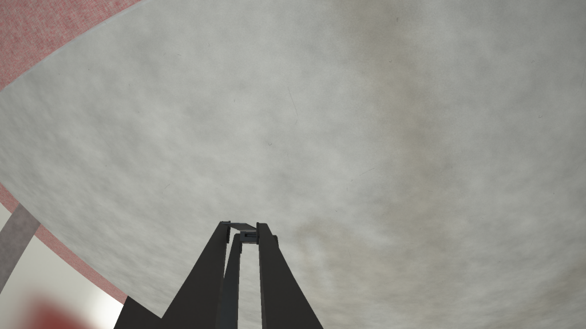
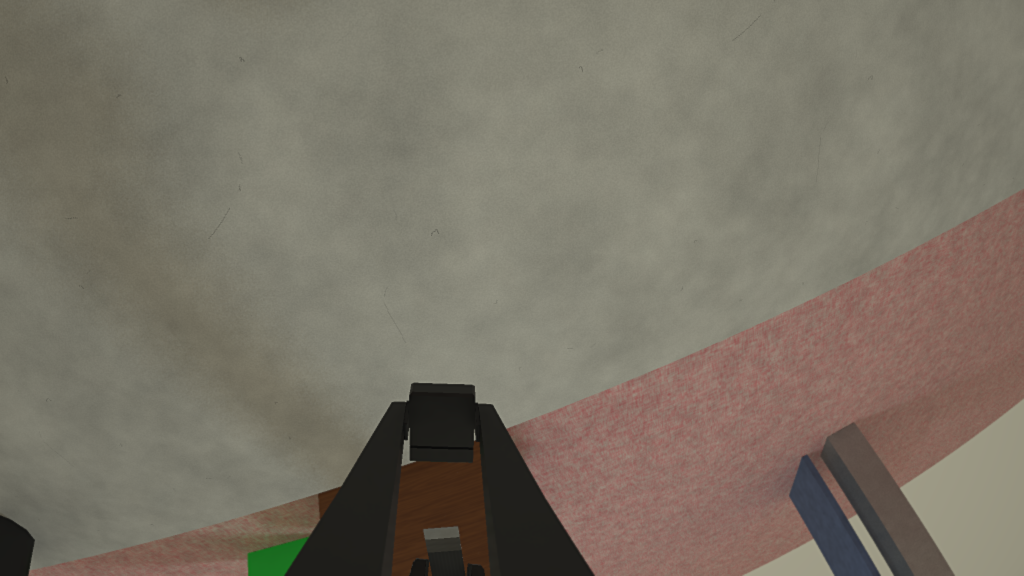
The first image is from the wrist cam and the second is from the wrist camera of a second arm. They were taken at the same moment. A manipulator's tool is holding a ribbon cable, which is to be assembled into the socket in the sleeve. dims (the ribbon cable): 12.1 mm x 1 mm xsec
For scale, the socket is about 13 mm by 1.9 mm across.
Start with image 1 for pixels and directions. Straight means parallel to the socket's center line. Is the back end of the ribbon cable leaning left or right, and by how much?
Left, 8°
